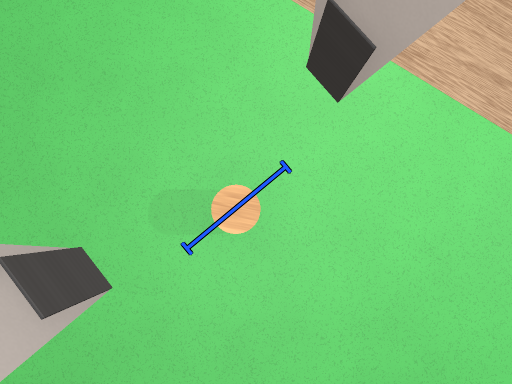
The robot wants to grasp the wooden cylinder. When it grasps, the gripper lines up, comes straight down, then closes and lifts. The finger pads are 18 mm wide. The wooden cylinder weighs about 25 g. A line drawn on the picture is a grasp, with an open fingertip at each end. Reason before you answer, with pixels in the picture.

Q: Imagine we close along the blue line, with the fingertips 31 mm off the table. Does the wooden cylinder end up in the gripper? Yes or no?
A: Open fingertips: [186, 248] and [285, 166]
Way in: clear.
The fingers overlap it by 4 mm from their tips.
Width at the pads: 38 mm
Once gripped, the pads press on it head-on.
Weight: about 25 g
Center of mass: [237, 210], 1 mm horizontally from the middle of where it's gripped
The pads can hold that.
Answer: Yes
